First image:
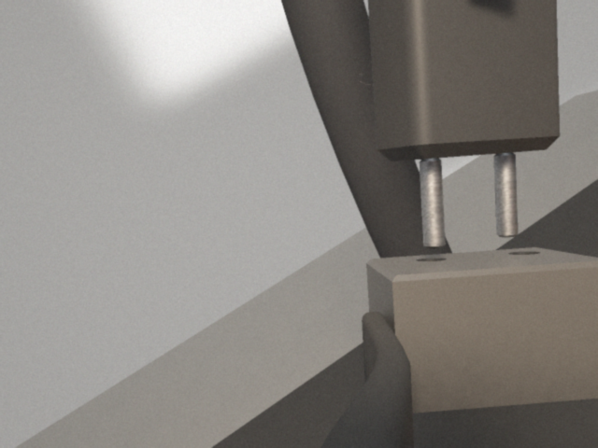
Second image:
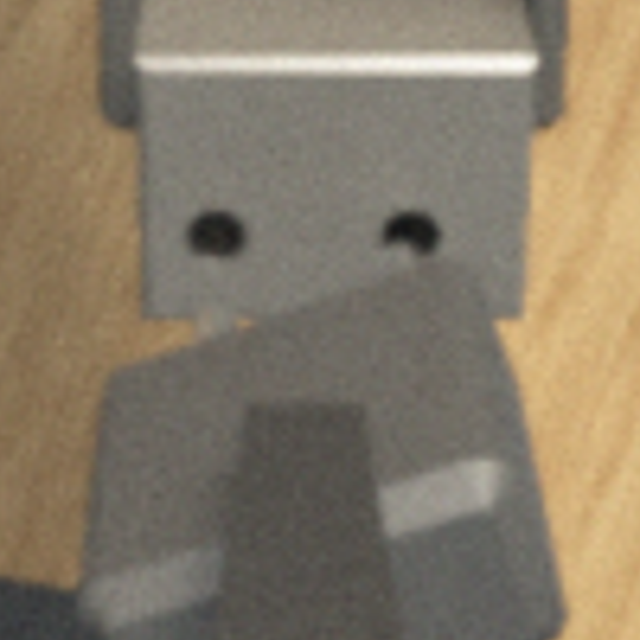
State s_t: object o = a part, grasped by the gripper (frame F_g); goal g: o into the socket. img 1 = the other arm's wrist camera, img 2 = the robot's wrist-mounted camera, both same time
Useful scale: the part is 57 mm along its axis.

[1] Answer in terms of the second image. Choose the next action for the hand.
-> Tilt the part's back end 4° further from the camera, pivoting on its tip. Turn it 20° clockwise, as seen from its back end. Move the part 1 mm to the right and 5 mm nearer to the camera. Then push it straight in.

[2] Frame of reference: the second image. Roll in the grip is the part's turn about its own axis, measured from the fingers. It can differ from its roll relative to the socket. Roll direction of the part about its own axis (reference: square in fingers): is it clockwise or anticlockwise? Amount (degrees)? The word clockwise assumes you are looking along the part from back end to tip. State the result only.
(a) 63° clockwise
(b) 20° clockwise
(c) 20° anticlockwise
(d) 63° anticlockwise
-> c
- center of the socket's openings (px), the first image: (477, 256)
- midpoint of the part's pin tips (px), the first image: (472, 241)
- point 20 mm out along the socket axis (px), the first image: (472, 157)
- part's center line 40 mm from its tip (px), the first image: (463, 46)
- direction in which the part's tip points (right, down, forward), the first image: [0.08, 0.99, 0.10]
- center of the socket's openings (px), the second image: (313, 237)
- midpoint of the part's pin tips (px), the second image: (306, 292)
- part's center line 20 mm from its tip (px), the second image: (311, 393)
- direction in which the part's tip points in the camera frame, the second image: [-0.01, -0.31, 0.95]
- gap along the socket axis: 3 mm
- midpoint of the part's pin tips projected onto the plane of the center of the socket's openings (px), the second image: (306, 278)
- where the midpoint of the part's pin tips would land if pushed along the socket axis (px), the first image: (472, 254)

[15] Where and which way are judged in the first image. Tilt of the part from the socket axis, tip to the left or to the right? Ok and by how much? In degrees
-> left, 1°
